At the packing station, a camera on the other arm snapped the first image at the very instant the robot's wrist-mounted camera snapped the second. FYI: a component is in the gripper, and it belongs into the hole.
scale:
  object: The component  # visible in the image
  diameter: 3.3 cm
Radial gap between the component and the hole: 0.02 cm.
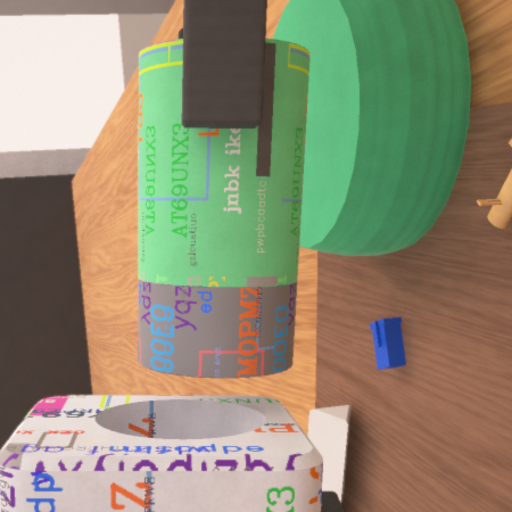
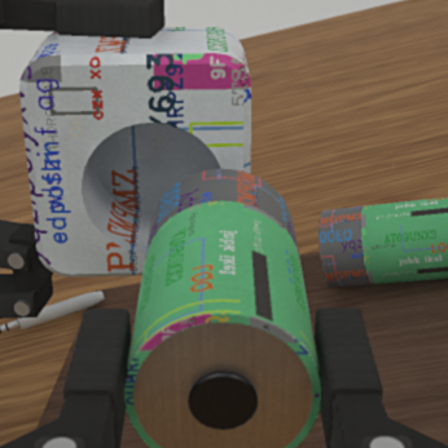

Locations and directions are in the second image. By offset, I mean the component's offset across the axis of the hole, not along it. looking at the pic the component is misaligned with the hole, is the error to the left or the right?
to the right
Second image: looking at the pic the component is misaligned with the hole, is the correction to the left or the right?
to the left
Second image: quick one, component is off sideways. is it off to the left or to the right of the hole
to the right
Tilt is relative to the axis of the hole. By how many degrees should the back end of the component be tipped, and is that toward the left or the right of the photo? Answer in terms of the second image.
2°, toward the right.
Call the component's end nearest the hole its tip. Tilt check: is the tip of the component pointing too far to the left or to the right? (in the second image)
right
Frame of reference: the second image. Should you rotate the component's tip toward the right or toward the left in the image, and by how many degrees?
Toward the left, 2°
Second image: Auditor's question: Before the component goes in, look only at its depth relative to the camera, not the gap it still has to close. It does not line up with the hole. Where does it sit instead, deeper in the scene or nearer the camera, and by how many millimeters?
Deeper in the scene, 7 mm
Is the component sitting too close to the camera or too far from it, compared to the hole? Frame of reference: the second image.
Too far
